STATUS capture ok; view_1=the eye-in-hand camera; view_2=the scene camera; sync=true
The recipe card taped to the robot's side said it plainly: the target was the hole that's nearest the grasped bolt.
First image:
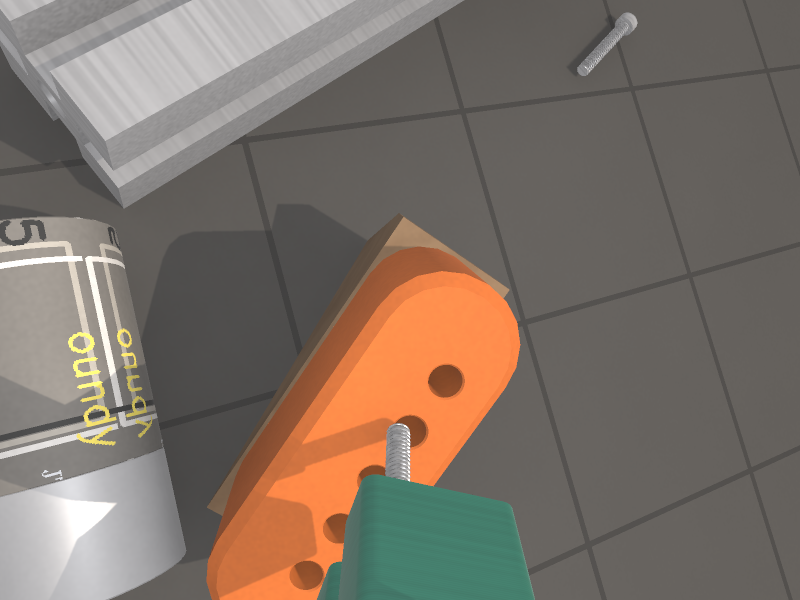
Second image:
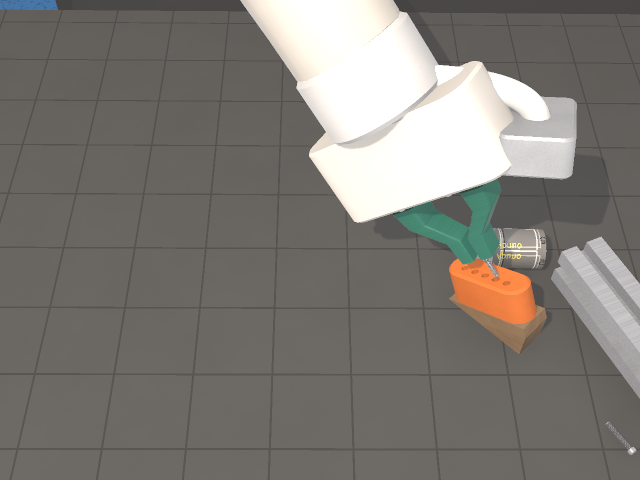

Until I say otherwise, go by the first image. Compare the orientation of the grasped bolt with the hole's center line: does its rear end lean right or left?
left
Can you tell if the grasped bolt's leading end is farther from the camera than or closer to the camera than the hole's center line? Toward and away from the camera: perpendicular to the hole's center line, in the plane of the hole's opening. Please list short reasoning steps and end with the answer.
The first image: tip at [398, 431], hole at [409, 432]
The second image: tip at [496, 275], hole at [495, 279]
Let g be the gap along the axis, d the offset away from the first image's camera, and s the offset to the right in the first image
s ≈ -1.3 mm
In the first image it looks -0.5 mm out along the axis: 0.43 g + 0.9 d + 0.02 s = -0.5
In the second image it looks 1.8 mm out along the axis: 0.79 g - 0.01 d - 0.61 s = 1.8
Solving: g = 1.3 mm, d = -1.1 mm
So: closer
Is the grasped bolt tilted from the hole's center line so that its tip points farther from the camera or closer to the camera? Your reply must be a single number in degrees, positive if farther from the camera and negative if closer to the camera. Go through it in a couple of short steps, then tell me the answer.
Tip at [398, 431]
10 mm back along its center line: [397, 493]
If it were straight, that would be at [406, 469]
The difference has a component of 24.1 px farther from the camera
At about 8.13 px/mm, that's 24.1 / 8.13 = 3.0 mm
Its rear end leans asin(3.0 / 10) = 17° that way, so its tip points closer to the camera
So: -17
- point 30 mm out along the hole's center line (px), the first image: [449, 588]
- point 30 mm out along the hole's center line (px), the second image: [486, 239]
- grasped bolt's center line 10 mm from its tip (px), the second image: [488, 262]
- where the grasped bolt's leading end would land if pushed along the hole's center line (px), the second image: [497, 277]
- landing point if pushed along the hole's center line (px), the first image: [397, 427]
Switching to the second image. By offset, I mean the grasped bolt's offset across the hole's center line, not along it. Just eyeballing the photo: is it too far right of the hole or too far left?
It's too far right.
